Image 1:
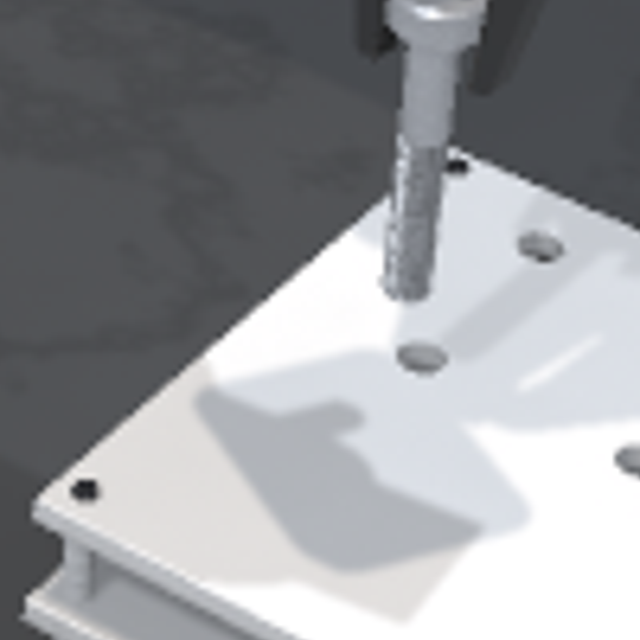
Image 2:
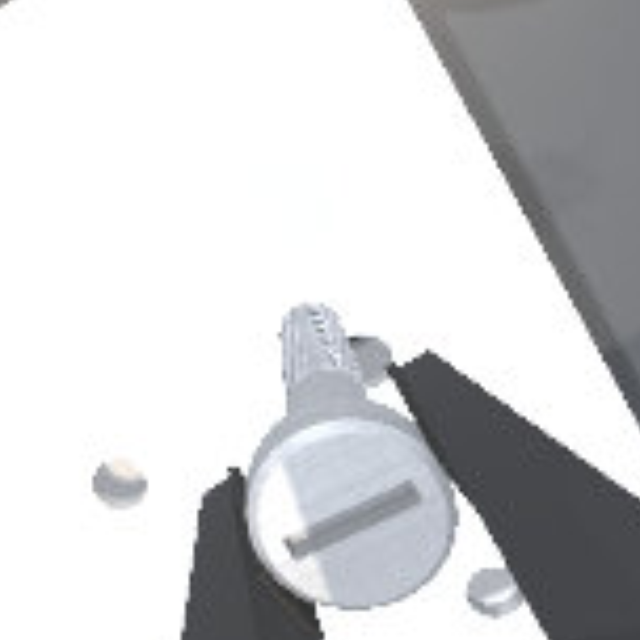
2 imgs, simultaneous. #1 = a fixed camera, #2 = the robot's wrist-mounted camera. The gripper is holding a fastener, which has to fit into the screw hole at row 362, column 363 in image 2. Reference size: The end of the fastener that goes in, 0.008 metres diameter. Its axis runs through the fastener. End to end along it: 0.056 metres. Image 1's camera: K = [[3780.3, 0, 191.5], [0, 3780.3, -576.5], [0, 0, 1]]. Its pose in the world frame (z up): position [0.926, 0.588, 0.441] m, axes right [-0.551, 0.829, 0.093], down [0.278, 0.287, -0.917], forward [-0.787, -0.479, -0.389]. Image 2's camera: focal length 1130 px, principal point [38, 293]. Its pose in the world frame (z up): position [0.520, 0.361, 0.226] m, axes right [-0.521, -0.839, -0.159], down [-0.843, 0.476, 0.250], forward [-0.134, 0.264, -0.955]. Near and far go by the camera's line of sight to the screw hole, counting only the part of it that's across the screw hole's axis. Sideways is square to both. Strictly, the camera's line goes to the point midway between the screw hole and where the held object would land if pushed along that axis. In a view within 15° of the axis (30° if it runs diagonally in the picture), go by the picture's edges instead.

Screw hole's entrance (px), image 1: [421, 357]
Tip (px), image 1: [406, 289]
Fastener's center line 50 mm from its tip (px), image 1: [437, 20]
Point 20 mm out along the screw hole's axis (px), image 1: [436, 255]
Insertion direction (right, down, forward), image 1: [-0.09, 0.92, 0.39]
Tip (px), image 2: [311, 331]
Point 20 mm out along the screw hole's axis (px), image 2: [382, 412]
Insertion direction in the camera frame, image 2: [0.16, -0.25, 0.96]
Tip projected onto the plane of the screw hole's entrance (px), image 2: [299, 287]
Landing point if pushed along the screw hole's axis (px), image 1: [390, 405]
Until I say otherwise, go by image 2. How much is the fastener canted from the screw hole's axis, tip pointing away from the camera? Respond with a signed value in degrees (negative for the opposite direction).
2
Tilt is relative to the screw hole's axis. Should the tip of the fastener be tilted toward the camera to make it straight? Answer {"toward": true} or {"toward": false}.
{"toward": true}
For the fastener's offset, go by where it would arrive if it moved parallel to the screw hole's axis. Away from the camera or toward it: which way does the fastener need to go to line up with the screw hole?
away
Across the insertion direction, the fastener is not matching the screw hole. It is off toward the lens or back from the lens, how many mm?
Toward the lens, 13.2 mm.
